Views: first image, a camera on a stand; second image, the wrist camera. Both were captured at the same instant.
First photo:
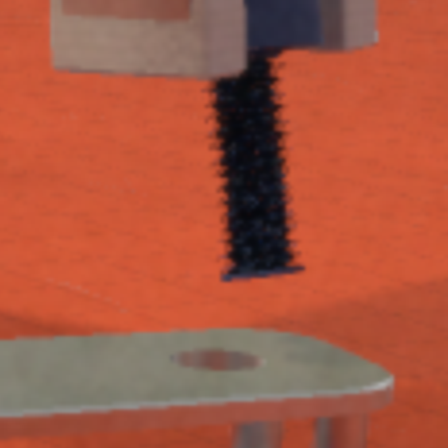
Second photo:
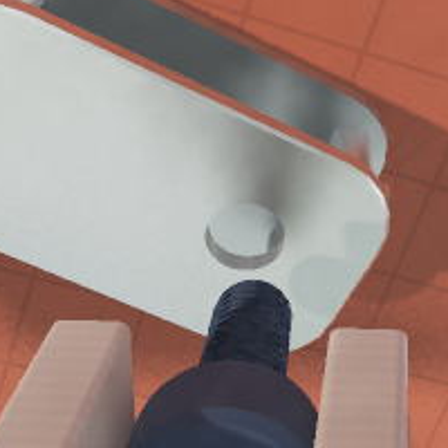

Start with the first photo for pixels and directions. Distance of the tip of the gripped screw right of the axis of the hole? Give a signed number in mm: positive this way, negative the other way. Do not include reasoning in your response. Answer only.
+3
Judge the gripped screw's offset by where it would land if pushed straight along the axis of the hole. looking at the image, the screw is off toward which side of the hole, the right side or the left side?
the right side
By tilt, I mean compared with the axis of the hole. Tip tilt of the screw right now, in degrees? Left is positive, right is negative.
-10°
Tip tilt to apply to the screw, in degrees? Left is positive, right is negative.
+10°
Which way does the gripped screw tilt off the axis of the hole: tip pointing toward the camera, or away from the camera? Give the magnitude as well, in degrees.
Toward, 9 degrees
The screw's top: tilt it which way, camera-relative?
Toward the camera.
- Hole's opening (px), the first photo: (217, 360)
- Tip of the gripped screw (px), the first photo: (263, 276)
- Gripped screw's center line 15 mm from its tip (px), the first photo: (247, 115)
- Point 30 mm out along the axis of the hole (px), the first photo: (243, 40)
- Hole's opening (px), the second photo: (245, 237)
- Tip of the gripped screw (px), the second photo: (252, 314)
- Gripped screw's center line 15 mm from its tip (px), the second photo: (236, 405)
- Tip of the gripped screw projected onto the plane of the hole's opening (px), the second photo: (261, 261)
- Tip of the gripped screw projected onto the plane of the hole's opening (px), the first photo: (256, 362)
